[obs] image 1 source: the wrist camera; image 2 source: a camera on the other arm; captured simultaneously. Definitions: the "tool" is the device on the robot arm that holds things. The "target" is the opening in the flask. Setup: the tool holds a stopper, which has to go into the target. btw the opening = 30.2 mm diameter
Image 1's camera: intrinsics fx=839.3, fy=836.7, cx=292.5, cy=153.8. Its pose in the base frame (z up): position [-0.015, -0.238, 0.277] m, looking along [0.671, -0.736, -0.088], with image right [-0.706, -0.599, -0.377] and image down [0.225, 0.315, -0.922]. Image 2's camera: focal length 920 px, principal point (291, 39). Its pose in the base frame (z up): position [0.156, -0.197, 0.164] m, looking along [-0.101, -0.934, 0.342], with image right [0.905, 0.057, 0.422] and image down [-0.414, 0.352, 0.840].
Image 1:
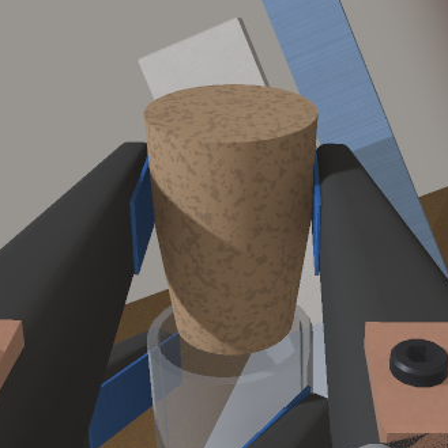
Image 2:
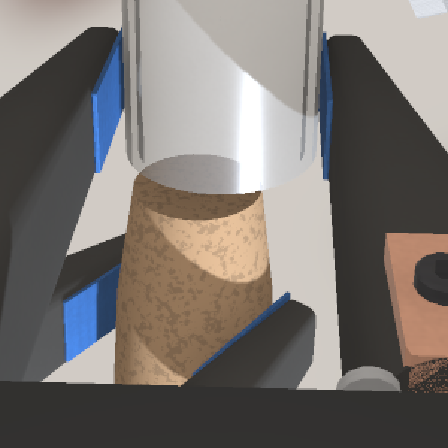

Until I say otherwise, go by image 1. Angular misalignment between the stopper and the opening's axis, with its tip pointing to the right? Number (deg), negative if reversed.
-1
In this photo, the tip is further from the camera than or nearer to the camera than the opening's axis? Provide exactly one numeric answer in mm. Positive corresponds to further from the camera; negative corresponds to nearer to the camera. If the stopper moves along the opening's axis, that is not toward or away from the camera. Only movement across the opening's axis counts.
-5
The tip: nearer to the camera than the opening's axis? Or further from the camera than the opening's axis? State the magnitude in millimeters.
nearer, 5 mm
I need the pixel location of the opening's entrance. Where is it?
(230, 331)
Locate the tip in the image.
(234, 320)
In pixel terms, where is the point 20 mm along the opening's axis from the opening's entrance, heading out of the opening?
(226, 247)
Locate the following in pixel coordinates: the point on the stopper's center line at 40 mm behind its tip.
(231, 133)
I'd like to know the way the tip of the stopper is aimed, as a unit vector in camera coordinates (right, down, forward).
[-0.01, 0.92, 0.38]
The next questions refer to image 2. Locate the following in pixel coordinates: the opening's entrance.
(222, 146)
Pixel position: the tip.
(198, 185)
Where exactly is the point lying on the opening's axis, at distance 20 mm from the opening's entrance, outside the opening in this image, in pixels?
(221, 240)
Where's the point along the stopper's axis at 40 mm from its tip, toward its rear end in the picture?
(193, 362)
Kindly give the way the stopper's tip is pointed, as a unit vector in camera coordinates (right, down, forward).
[0.06, -0.93, -0.36]
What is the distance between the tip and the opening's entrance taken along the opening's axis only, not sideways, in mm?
6 mm
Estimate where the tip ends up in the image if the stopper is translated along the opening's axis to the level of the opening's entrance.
(198, 154)
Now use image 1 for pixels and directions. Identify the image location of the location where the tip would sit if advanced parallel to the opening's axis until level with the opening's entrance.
(236, 346)
